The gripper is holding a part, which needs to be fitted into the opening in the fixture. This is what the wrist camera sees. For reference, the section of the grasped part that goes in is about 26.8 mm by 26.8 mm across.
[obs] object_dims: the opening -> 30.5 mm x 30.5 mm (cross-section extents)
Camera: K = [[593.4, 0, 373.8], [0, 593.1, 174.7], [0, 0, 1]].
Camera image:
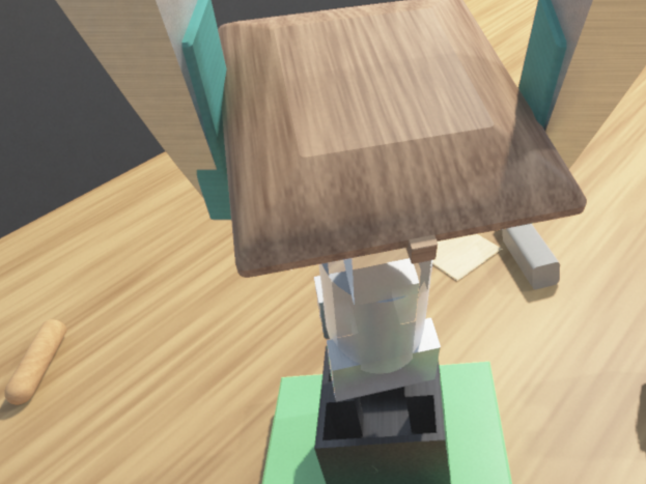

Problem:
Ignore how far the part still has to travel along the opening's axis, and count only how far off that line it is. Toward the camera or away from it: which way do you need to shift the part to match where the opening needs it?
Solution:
Toward
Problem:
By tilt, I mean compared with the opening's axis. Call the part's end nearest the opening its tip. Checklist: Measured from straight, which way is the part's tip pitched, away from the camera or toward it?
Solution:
The tip is pitched 16° away from the camera.
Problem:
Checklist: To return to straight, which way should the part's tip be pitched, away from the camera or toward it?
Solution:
The tip should be pitched 16° toward the camera.
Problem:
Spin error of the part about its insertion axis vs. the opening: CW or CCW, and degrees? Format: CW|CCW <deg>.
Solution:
CCW 13
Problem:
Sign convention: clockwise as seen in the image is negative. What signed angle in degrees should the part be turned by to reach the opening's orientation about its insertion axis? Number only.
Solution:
-13
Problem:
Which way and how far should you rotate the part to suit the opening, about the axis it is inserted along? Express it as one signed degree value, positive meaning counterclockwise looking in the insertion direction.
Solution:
-13°
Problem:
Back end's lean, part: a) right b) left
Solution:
a
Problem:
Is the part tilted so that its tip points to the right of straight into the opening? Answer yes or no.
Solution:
no
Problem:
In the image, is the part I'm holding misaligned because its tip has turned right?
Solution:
No
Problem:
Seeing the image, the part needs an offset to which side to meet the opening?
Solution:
The left
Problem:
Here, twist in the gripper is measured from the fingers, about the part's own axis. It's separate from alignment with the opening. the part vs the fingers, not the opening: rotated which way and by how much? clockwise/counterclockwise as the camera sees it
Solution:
counterclockwise, 13°
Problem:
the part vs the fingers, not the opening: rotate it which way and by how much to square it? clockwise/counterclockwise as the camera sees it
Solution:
clockwise, 13°
